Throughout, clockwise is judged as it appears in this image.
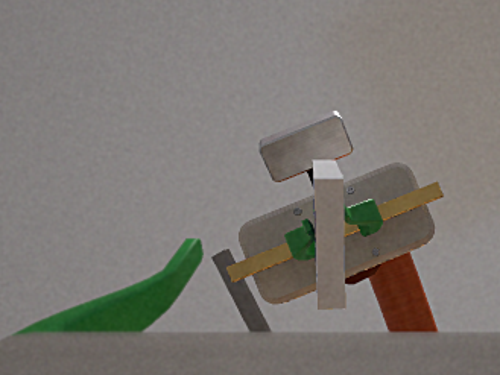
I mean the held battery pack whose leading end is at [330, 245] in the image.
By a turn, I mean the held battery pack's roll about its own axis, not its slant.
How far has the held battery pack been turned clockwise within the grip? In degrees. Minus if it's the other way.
21

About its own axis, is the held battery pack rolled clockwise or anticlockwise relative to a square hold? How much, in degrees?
Clockwise, 21°
